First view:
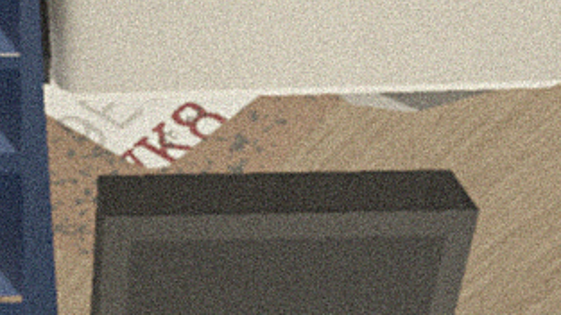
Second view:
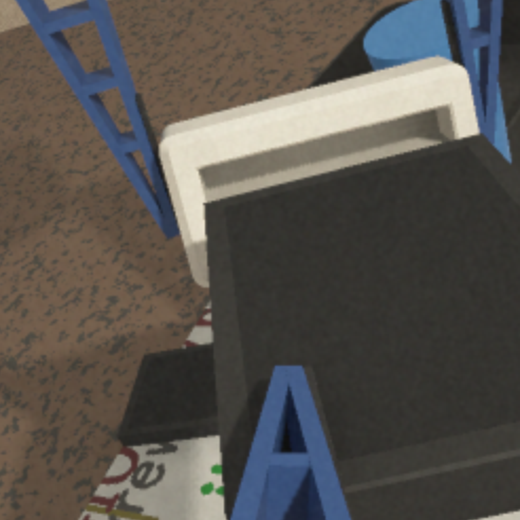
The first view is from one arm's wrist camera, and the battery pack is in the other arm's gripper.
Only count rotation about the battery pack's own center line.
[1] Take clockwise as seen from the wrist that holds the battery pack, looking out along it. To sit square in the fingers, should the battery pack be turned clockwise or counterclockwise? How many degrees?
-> clockwise, 16°
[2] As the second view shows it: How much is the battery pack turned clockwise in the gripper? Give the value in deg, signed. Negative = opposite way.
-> -16
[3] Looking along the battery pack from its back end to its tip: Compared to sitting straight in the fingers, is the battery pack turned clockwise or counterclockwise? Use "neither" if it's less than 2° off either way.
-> counterclockwise
